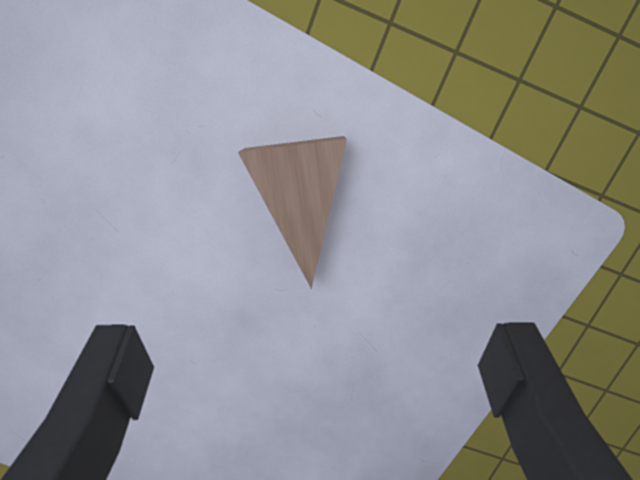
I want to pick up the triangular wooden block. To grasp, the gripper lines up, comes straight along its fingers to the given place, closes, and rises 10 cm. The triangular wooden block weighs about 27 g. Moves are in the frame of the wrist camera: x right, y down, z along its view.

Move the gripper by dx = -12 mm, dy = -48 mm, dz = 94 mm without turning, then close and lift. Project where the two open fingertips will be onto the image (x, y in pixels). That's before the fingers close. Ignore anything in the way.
(197, 204) and (390, 204)

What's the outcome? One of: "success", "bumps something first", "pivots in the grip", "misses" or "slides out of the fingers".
slides out of the fingers

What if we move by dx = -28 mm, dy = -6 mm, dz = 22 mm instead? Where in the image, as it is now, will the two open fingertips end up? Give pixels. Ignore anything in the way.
(90, 311) and (380, 310)

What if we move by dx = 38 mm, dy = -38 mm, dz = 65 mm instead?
(292, 223) and (514, 222)

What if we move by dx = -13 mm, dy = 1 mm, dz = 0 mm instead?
(99, 350) and (439, 348)

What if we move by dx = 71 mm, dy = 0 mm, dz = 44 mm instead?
(372, 318) and (623, 317)

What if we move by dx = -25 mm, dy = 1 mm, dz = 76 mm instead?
(157, 307) and (368, 306)

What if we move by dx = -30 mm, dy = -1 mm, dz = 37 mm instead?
(104, 318) and (366, 317)

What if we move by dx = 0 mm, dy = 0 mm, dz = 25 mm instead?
(175, 328) and (458, 327)
